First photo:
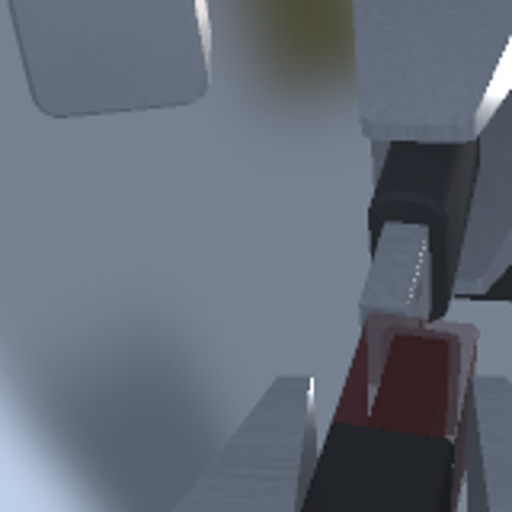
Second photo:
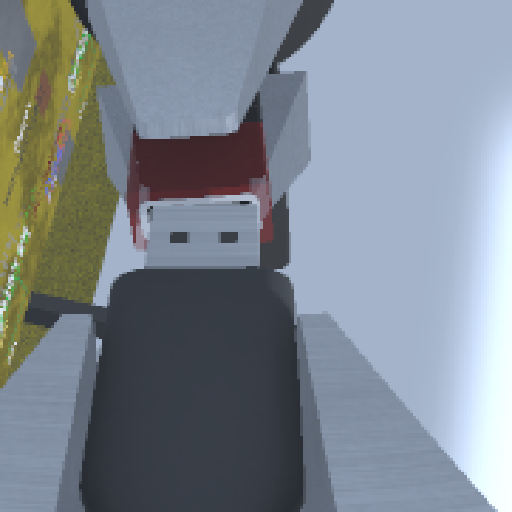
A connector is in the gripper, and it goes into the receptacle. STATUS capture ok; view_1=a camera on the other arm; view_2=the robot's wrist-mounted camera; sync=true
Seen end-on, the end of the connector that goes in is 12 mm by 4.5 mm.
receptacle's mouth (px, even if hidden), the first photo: [420, 384]
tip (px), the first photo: [385, 348]
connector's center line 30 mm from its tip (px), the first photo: [436, 161]
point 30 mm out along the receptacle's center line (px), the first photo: [467, 191]
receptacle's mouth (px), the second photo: [200, 219]
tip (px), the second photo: [206, 218]
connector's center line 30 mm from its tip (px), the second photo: [194, 430]
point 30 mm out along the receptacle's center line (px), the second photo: [202, 416]
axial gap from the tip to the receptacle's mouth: 4.8 mm
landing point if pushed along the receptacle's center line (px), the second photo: [205, 192]
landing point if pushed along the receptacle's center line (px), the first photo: [374, 384]
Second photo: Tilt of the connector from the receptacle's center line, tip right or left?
right
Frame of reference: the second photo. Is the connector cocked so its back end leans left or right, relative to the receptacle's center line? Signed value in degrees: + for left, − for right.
+2.6
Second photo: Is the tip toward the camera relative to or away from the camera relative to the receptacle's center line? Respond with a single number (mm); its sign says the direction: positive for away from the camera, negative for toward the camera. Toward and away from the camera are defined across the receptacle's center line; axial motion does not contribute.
-4.3
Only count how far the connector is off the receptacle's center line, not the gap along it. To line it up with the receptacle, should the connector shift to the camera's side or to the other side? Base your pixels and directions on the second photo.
the other side
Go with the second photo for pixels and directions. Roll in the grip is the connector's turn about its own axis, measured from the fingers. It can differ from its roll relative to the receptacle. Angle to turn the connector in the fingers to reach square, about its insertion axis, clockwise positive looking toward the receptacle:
+3.2°
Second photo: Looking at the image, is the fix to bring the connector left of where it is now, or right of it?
The fix is to bring it left.
